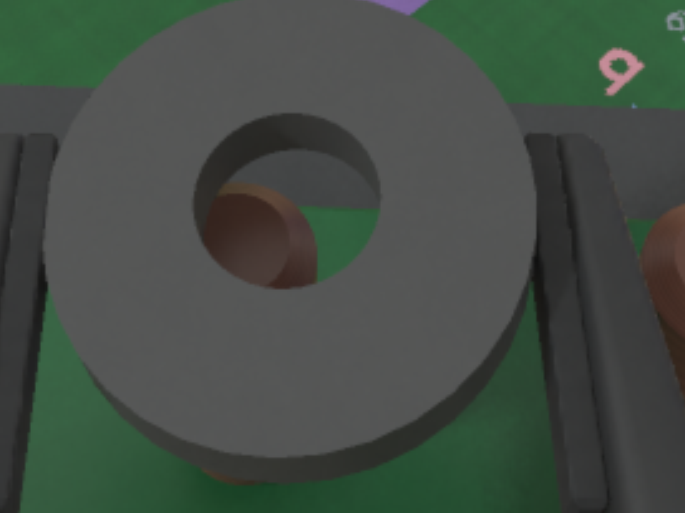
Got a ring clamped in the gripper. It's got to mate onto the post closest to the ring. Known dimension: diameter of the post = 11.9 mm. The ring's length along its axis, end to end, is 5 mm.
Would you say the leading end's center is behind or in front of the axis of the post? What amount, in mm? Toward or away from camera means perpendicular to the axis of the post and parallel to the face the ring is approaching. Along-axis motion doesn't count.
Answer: In front, 1 mm

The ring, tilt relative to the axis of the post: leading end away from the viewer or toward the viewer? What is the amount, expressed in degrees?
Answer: Away, 2°

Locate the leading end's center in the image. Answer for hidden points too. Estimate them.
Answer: (293, 231)

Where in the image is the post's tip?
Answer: (235, 243)

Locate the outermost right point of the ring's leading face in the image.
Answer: (530, 213)

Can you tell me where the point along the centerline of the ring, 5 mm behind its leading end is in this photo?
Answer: (287, 199)

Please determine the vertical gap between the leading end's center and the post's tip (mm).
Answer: 3 mm
